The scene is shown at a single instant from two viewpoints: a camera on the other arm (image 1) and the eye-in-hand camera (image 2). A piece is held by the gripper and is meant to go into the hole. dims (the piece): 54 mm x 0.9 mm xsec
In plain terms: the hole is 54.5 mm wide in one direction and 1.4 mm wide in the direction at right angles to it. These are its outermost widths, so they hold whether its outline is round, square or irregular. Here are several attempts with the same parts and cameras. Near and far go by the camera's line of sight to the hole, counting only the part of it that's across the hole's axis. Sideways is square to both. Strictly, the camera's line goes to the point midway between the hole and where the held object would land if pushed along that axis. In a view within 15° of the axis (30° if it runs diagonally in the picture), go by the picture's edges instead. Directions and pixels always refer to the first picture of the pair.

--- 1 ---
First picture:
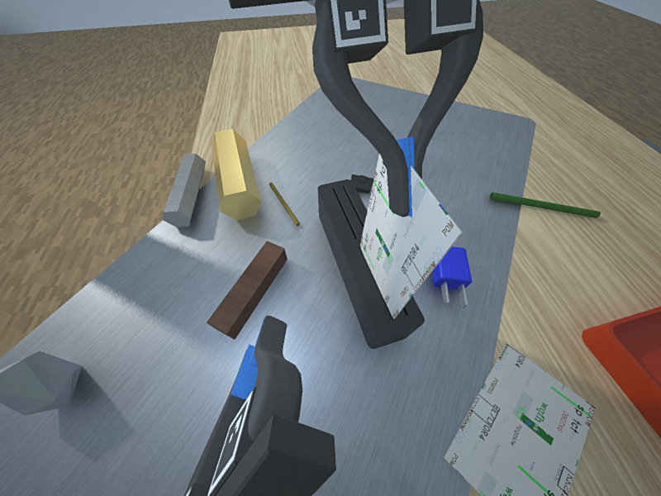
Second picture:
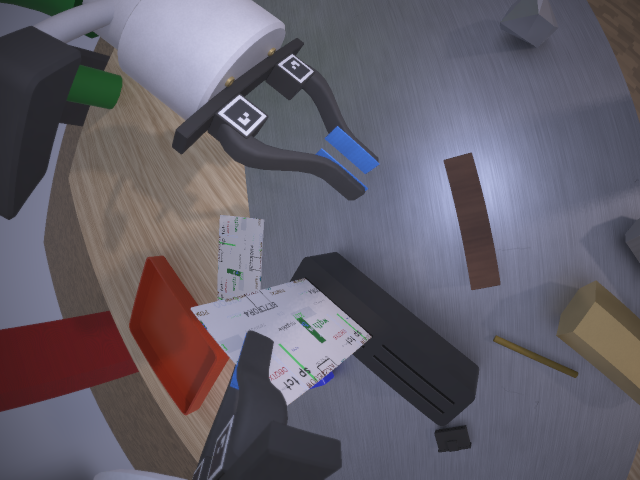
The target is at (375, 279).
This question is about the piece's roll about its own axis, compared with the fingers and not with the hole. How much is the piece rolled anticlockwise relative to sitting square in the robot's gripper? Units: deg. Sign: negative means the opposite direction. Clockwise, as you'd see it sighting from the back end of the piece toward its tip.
0
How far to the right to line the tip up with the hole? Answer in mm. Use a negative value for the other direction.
0.0
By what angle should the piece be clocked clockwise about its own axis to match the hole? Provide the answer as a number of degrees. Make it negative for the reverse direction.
0
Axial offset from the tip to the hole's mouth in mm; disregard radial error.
0.2 mm

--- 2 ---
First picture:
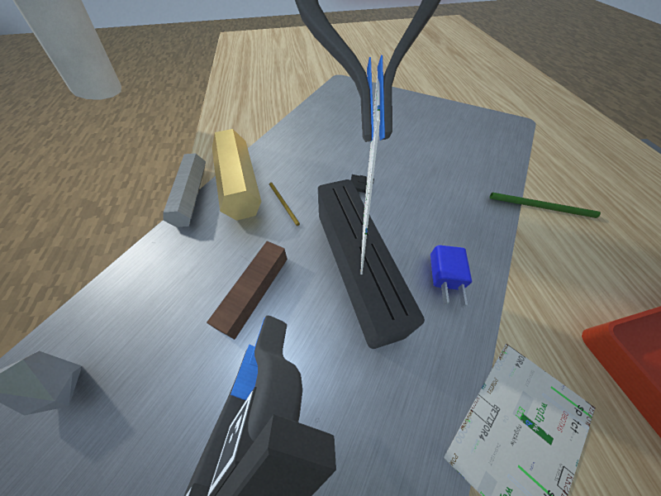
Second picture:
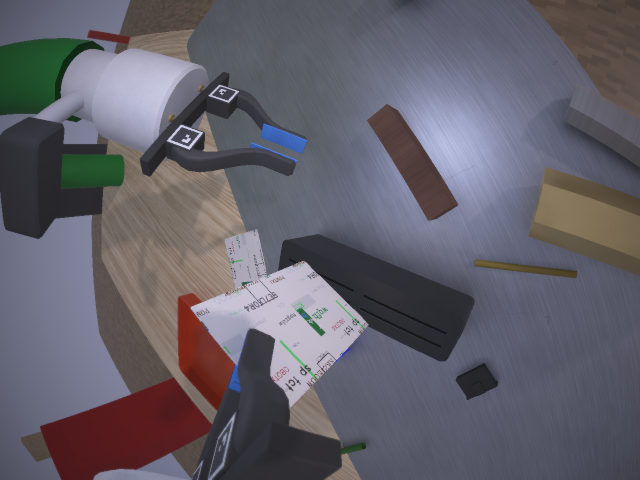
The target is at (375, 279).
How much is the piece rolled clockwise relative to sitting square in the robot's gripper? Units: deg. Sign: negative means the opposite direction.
7
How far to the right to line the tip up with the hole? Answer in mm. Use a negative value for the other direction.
14.8
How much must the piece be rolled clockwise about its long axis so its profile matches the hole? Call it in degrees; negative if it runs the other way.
-25
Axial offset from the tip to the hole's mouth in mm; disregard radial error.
13.5 mm

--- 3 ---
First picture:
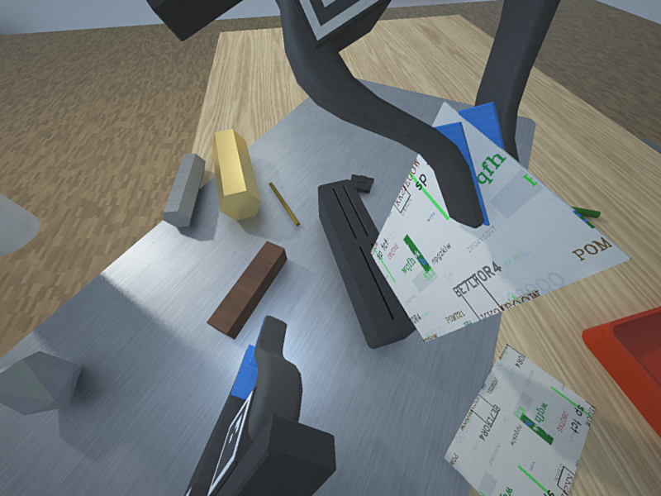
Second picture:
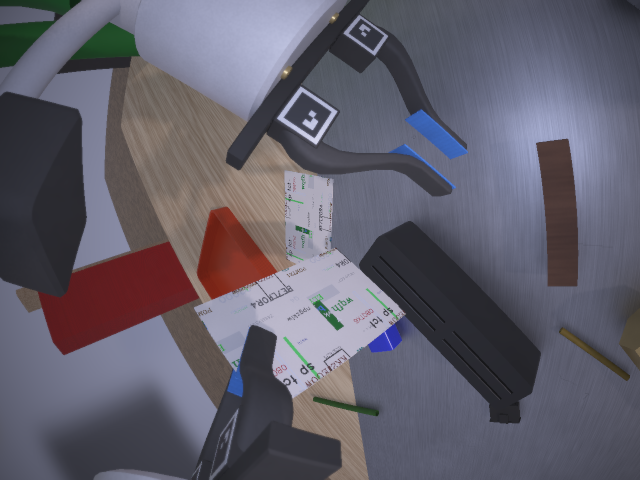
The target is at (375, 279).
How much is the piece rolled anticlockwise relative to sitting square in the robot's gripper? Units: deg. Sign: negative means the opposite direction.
-2
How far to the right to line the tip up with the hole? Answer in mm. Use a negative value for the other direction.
-13.6
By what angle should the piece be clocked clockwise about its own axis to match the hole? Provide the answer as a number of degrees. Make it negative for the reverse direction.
7
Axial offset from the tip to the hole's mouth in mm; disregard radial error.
21.4 mm

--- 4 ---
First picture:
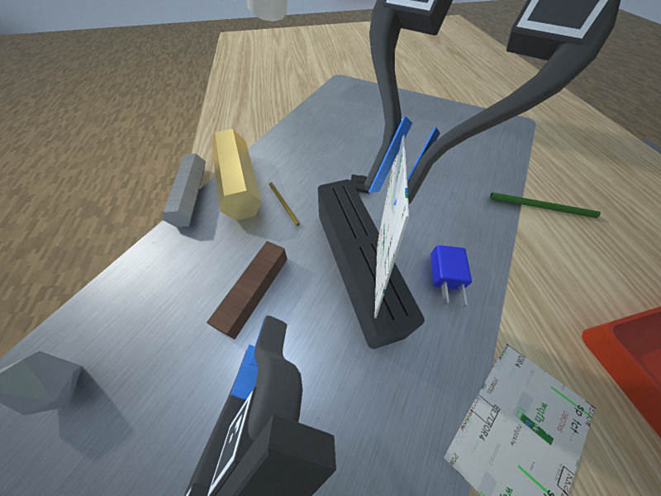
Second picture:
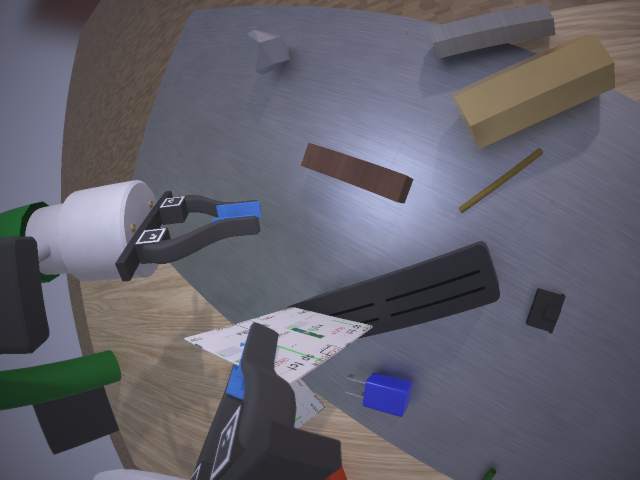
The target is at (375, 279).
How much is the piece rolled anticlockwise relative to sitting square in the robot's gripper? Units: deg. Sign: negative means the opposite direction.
30
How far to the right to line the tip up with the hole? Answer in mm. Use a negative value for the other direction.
-0.1
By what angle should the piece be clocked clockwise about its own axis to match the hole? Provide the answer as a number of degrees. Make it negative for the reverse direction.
-26
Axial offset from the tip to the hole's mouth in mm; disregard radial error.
4.3 mm

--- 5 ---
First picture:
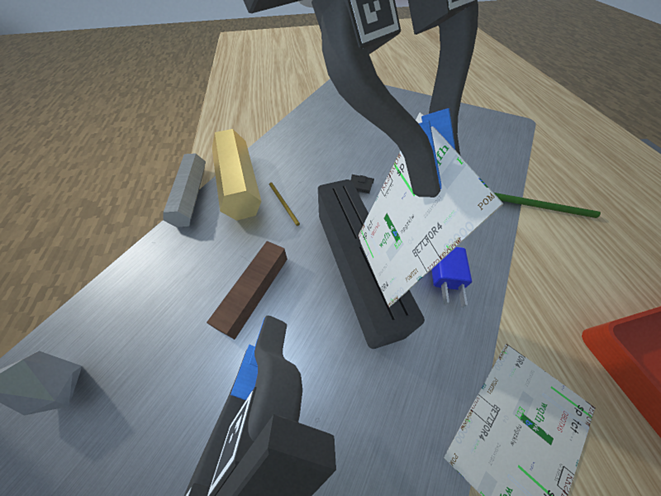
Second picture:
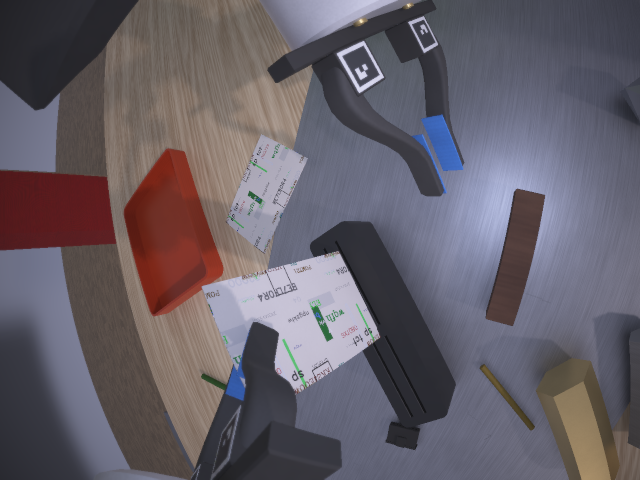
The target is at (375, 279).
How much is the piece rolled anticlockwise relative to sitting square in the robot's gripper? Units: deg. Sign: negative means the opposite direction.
-26
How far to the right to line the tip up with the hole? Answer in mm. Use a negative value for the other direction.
4.4
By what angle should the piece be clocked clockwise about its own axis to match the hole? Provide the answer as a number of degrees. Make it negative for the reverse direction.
-1
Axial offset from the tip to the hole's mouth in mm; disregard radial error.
4.1 mm
